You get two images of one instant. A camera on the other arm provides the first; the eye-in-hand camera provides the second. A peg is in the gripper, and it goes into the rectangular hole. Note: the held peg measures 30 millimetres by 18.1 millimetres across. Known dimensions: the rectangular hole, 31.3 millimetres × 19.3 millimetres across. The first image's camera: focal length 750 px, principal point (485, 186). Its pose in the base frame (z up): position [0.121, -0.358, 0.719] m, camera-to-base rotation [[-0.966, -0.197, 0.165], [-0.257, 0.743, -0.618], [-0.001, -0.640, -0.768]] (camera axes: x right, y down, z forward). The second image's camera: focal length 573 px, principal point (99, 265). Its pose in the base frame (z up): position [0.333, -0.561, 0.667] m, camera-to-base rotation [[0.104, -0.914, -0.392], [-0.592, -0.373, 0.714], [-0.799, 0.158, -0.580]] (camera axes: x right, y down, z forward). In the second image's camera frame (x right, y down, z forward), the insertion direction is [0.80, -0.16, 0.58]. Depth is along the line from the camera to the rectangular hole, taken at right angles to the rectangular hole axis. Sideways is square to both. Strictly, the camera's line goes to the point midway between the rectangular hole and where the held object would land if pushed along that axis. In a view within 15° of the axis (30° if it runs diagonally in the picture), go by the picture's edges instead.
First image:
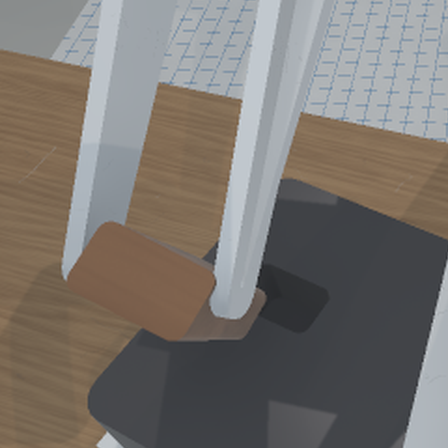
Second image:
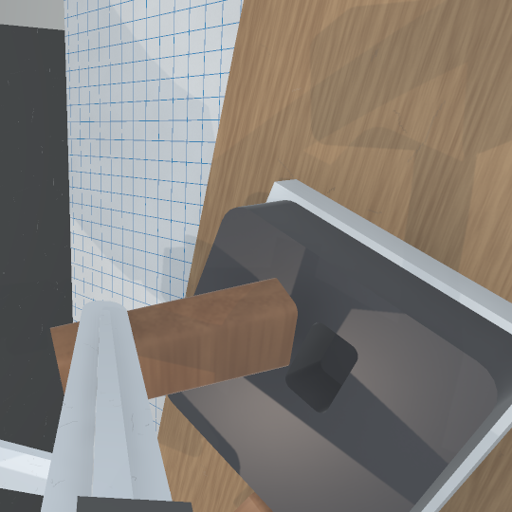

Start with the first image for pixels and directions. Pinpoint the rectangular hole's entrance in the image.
(282, 297)
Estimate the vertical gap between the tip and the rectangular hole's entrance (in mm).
12.1 mm
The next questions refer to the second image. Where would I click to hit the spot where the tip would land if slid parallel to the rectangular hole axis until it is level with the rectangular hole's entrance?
(301, 315)
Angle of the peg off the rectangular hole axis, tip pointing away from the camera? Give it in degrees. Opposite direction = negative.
-28
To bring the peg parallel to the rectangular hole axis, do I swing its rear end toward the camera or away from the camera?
toward
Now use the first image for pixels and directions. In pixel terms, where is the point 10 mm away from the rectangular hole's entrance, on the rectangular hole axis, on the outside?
(276, 281)
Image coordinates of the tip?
(215, 297)
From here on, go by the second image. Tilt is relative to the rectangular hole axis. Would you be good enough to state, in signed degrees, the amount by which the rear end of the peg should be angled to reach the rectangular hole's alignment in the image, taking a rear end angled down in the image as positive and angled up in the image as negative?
+8°
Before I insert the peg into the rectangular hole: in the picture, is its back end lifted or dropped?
Lifted
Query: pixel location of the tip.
(281, 322)
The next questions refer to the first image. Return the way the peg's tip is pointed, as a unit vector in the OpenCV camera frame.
[-0.13, 0.19, 0.97]
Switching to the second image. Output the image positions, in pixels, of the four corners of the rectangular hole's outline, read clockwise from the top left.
(315, 318), (361, 352), (322, 417), (282, 381)
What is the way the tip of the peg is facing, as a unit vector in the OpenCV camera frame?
[0.97, -0.21, 0.11]
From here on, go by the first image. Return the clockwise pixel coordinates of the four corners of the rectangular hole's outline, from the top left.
(262, 260), (334, 292), (303, 336), (229, 301)
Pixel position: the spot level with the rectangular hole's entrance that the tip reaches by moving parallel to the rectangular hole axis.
(225, 316)
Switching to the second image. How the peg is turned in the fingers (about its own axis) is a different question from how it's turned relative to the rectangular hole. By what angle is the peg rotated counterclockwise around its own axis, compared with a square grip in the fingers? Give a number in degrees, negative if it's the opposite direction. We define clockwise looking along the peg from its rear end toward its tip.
-15
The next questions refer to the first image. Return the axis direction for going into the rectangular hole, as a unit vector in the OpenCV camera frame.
[0.00, 0.64, 0.77]
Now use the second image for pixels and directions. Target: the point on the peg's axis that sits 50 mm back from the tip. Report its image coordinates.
(143, 354)
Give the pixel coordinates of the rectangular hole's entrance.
(319, 368)
